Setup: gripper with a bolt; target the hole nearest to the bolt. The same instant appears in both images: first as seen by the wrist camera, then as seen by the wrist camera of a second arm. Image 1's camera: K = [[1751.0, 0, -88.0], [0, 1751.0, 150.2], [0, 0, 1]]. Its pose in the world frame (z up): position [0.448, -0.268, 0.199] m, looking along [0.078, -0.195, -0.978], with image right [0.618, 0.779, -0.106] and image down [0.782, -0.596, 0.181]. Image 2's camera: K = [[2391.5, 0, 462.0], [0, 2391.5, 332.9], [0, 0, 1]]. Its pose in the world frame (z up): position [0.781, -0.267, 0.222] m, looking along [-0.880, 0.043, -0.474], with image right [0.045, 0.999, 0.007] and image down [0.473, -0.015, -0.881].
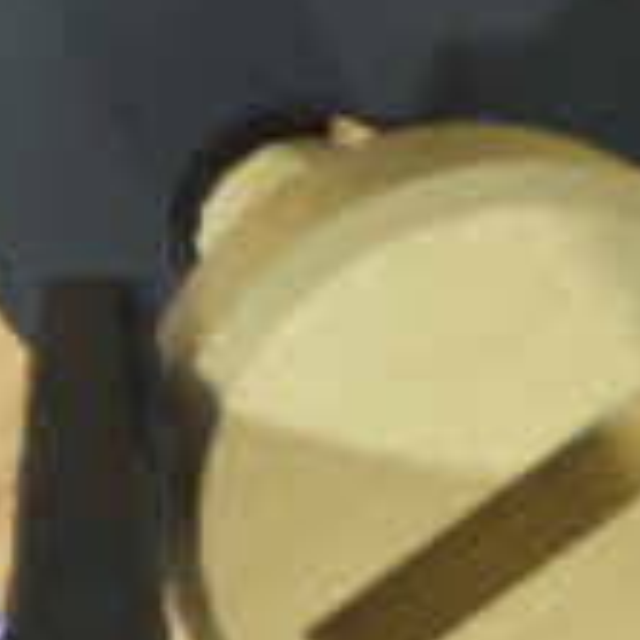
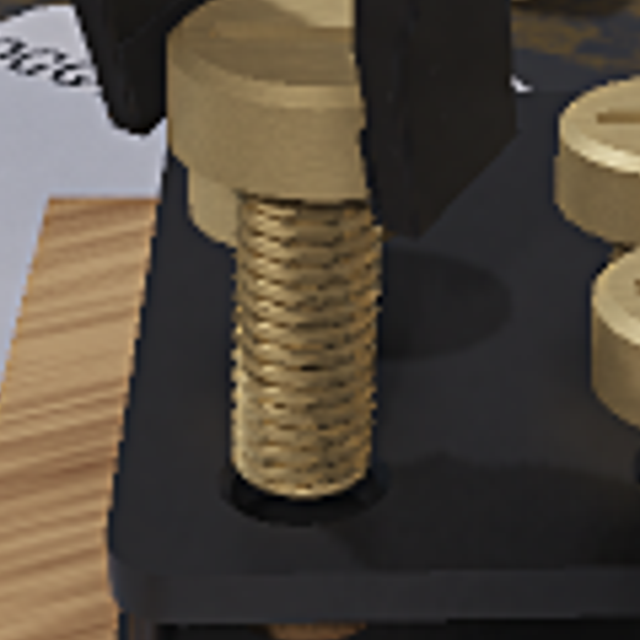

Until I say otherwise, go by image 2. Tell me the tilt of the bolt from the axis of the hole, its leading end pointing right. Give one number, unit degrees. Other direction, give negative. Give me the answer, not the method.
-2.9

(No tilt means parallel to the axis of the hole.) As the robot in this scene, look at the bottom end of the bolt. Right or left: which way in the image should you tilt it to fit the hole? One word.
right

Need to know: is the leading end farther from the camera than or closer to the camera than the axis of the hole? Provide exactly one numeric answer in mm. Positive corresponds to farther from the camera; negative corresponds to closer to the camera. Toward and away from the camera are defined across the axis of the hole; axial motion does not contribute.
-0.2

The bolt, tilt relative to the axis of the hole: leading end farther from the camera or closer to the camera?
farther

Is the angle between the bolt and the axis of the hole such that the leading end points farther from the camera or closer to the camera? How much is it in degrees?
1.7 deg farther

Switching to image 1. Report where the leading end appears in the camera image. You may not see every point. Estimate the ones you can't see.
[308, 242]

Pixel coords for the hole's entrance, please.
[306, 231]

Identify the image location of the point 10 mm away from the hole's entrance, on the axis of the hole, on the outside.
[319, 258]

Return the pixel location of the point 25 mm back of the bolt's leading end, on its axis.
[366, 316]

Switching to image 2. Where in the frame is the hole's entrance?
[304, 478]

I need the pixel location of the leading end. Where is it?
[301, 462]

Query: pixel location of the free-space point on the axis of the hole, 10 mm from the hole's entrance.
[302, 418]

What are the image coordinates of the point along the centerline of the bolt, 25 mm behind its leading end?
[306, 310]

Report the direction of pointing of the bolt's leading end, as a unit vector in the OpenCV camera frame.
[-0.06, 0.87, 0.50]

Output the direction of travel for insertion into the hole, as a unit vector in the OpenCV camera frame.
[-0.01, 0.88, 0.47]

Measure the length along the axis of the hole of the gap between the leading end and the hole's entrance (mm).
2.9

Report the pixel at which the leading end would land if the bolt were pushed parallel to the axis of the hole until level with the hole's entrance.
[302, 479]

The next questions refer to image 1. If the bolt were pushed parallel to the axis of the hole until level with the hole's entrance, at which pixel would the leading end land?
[305, 235]

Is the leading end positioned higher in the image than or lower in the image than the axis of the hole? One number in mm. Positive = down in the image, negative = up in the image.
0.4
